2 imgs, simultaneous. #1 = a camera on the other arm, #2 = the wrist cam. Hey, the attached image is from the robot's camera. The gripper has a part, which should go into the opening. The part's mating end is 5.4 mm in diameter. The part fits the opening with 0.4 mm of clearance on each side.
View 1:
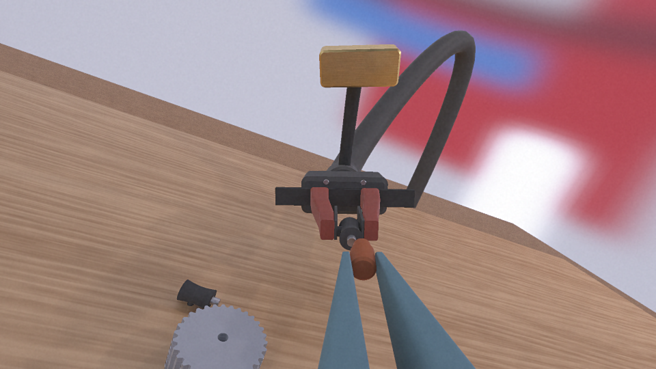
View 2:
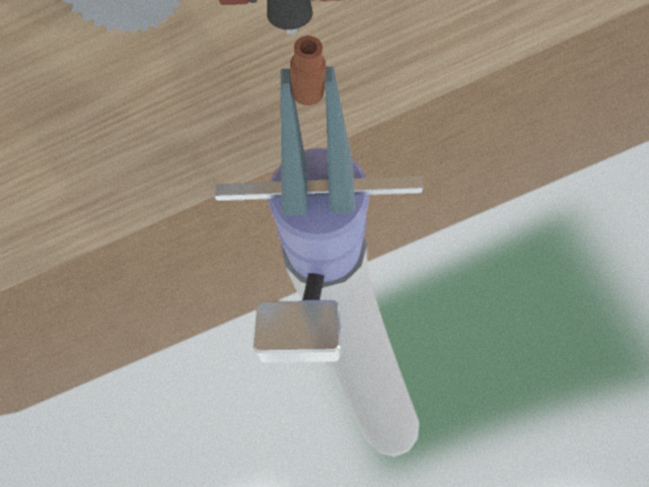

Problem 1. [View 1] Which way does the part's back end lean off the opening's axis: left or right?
left

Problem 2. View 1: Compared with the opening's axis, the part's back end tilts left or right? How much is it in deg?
left, 4 deg

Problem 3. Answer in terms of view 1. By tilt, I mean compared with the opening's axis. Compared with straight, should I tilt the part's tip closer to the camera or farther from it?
Farther from the camera.

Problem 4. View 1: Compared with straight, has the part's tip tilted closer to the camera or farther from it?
Closer to the camera.

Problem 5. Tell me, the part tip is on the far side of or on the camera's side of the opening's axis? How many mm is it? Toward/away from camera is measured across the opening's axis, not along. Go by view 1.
far side, 0.7 mm
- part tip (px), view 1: [351, 242]
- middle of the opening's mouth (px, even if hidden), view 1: [361, 246]
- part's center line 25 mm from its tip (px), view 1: [349, 228]
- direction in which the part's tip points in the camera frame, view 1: [-0.02, 0.18, -0.98]
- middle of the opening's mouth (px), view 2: [308, 47]
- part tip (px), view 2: [291, 28]
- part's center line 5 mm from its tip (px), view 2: [289, 14]
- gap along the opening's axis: 6.5 mm
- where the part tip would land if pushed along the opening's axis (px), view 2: [292, 44]
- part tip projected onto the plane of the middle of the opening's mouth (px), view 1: [351, 247]
